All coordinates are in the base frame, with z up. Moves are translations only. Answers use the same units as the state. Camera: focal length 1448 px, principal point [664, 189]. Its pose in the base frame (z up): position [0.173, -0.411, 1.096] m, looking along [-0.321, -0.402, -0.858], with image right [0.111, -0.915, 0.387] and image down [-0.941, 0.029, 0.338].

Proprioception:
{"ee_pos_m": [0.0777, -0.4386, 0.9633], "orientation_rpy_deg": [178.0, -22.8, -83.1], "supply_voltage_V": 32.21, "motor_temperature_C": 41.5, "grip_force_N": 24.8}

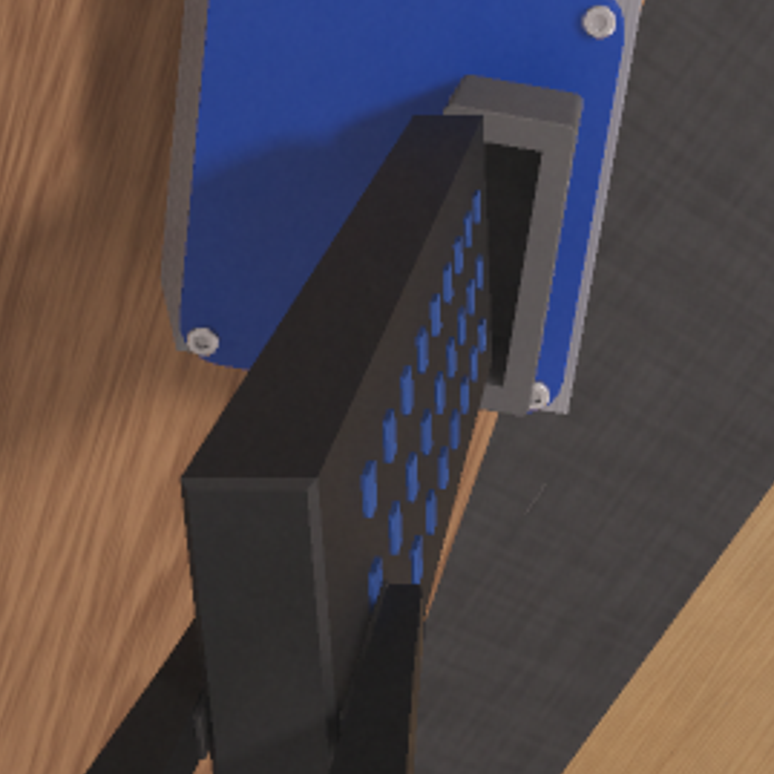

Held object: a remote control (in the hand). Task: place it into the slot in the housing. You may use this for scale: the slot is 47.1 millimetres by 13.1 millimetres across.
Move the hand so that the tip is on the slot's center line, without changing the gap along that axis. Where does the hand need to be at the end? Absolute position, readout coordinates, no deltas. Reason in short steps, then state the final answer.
Now at [0.0777, -0.4386, 0.9633]
Move by [-0.0063, -0.0054, 0.0025]
x: 0.0777 - 0.0063 = 0.0714
y: -0.4386 - 0.0054 = -0.4440
z: 0.9633 + 0.0025 = 0.9658
Final answer: [0.0714, -0.4440, 0.9658]
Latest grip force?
24.8 N
